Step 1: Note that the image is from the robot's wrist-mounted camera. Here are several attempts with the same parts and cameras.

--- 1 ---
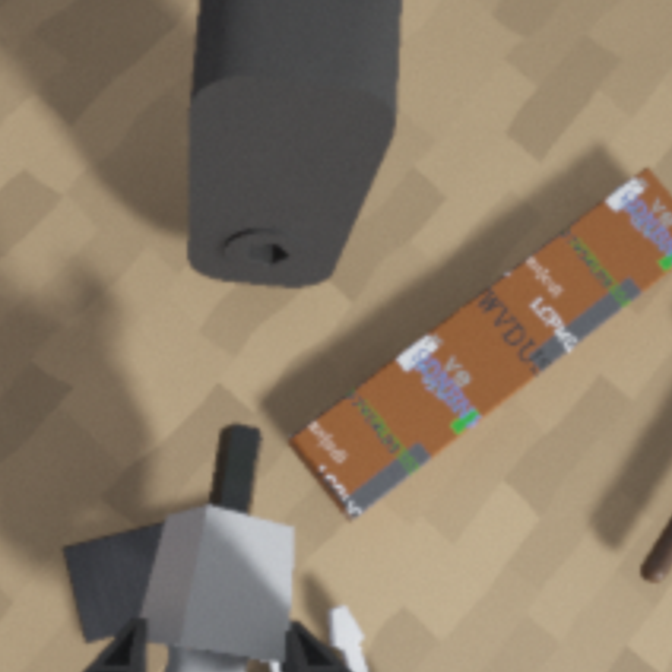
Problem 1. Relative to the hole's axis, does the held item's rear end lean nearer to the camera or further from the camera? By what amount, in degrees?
Nearer, 4 deg

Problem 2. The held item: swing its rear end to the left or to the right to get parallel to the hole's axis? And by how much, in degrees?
Right, 4 deg
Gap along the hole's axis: 37.1 mm

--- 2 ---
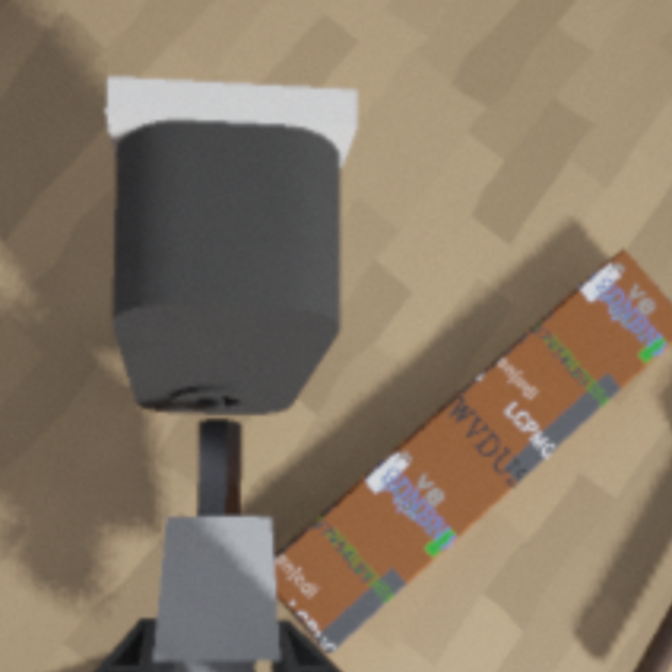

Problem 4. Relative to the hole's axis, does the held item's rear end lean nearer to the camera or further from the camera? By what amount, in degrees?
0 deg

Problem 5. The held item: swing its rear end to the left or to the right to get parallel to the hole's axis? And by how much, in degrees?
0 deg
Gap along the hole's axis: 3.9 mm

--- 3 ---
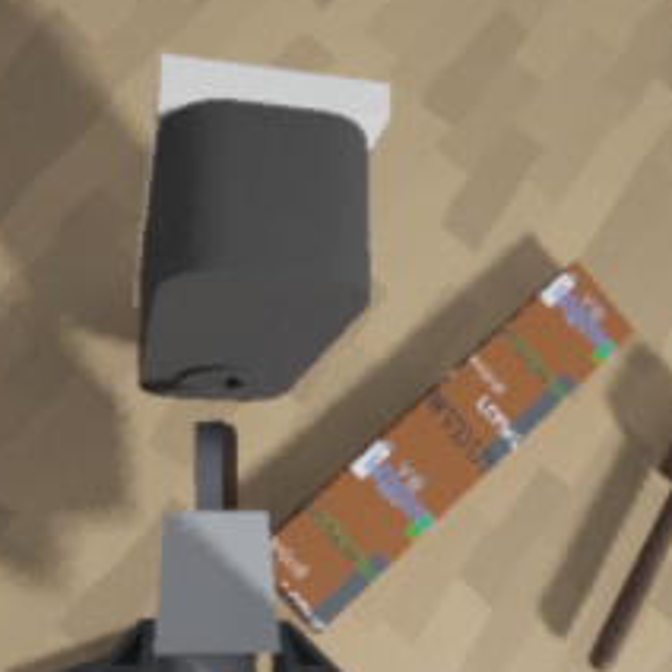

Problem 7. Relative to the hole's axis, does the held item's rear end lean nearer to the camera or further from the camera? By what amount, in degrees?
Nearer, 3 deg

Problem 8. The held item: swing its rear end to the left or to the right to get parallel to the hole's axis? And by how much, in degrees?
Left, 1 deg
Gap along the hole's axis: 8.5 mm

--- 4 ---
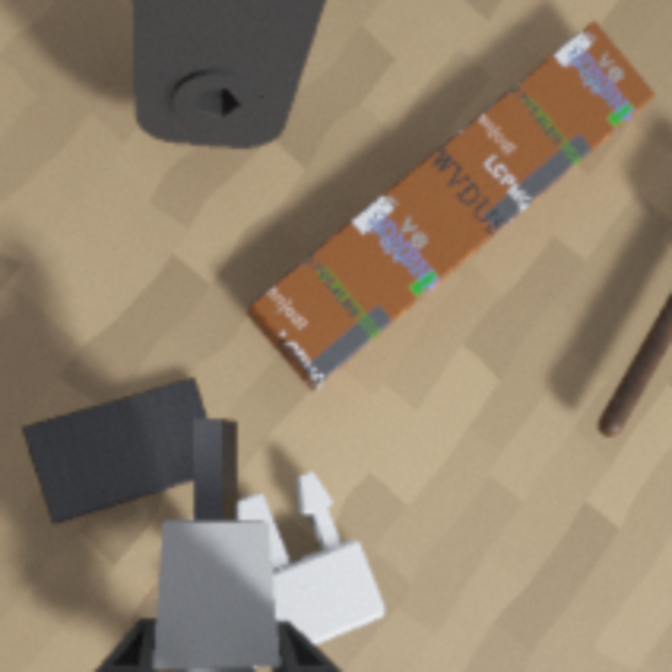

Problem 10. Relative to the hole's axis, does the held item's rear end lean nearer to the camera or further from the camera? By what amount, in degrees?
Further, 6 deg

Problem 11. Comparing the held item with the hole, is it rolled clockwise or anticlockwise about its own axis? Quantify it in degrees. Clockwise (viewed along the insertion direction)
Anticlockwise, 3 deg

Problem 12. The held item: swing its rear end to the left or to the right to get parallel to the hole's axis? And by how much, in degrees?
Left, 1 deg
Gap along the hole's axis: 64.2 mm
